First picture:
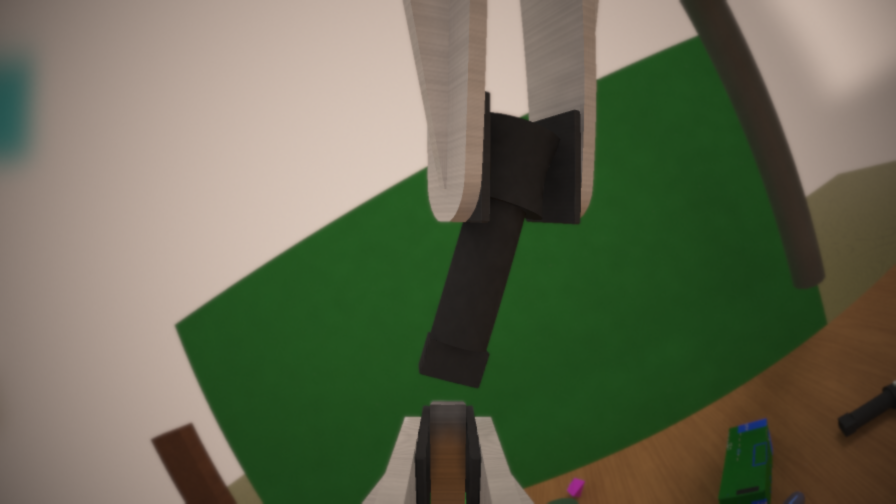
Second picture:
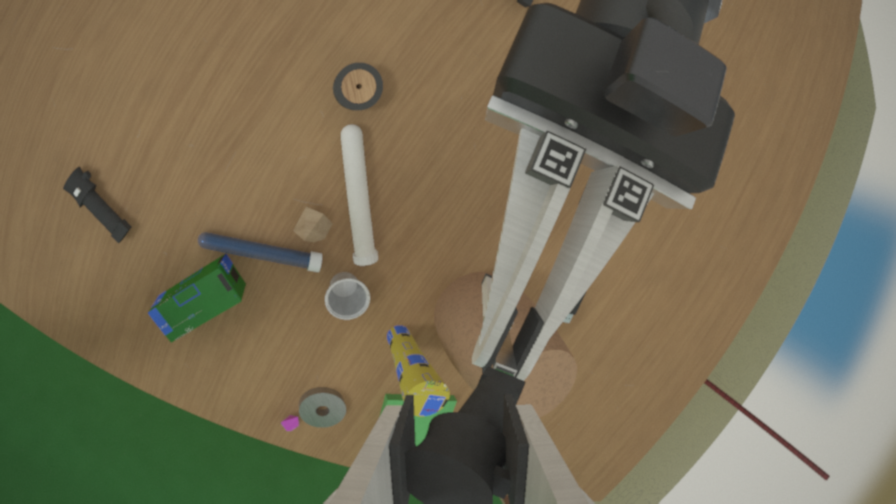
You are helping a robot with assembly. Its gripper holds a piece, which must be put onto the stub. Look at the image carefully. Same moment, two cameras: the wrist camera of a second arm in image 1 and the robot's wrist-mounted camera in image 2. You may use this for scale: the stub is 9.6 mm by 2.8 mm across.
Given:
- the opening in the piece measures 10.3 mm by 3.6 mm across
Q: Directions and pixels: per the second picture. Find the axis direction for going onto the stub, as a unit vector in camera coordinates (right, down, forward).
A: [0.07, -0.17, 0.98]
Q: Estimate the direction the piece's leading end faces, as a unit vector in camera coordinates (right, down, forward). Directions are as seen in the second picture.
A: [0.32, -0.04, 0.95]
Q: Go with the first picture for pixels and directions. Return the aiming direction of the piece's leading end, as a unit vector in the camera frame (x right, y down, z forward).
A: [-0.28, 0.96, -0.05]
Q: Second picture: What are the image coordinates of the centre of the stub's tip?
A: x=505, y=370
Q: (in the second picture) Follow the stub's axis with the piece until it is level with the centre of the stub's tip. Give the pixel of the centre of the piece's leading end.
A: x=501, y=377
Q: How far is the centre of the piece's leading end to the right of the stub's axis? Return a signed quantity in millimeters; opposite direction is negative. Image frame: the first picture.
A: 0
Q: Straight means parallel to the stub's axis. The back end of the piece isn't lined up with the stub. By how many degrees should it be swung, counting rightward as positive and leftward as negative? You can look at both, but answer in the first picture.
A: -16.3°
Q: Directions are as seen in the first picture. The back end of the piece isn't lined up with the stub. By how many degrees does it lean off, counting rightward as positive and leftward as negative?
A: +16.3°
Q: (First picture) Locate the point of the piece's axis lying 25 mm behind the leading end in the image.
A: x=474, y=289
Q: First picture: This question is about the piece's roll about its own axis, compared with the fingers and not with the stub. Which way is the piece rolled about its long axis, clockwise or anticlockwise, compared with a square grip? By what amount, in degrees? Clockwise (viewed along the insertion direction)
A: clockwise, 19.6°
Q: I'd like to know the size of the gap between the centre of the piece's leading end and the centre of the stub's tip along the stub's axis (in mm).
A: 6 mm
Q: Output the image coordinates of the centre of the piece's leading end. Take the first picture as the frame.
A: x=447, y=376
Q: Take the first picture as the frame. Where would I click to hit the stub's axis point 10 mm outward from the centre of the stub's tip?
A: x=448, y=364
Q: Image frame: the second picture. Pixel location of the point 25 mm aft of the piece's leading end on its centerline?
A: x=488, y=409
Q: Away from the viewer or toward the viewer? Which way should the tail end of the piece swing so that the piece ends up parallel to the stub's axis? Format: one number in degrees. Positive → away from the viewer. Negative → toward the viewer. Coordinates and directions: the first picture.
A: 0.7
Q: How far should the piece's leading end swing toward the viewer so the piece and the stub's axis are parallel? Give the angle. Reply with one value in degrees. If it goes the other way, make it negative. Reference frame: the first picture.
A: 0.7
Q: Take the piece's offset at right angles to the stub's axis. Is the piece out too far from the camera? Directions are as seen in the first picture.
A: Yes
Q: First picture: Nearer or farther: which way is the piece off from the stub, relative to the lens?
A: Farther
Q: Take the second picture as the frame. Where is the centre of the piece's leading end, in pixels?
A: x=502, y=383
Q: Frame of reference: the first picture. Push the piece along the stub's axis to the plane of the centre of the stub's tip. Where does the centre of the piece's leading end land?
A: x=447, y=396
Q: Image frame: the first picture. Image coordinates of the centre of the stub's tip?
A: x=448, y=400
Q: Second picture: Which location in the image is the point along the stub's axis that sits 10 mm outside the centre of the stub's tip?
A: x=507, y=381
